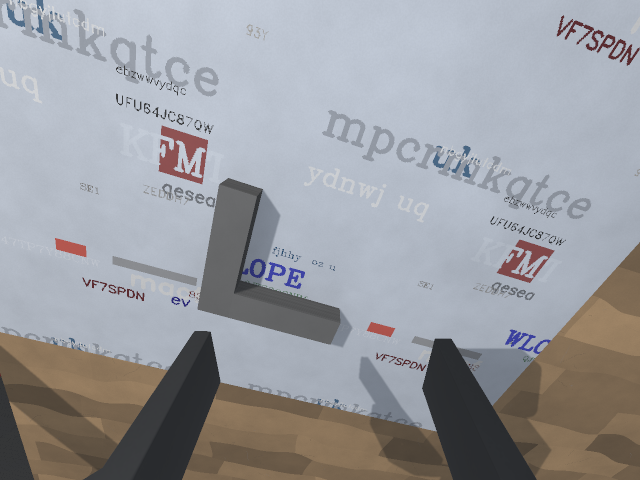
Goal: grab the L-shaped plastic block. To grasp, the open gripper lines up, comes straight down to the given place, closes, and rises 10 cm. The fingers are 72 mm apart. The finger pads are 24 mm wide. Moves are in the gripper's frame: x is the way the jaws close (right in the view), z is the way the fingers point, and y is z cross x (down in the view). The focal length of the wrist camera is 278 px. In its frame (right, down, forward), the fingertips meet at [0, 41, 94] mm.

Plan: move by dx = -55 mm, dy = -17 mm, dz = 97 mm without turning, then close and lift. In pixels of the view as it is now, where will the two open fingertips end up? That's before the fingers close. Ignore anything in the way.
[181, 211] and [294, 214]

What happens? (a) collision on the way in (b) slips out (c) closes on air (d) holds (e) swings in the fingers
d

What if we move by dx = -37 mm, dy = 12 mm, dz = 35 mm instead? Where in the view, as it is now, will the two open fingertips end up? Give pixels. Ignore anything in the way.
[169, 314] and [320, 319]

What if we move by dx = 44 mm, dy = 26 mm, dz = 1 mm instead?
[341, 410] and [532, 417]
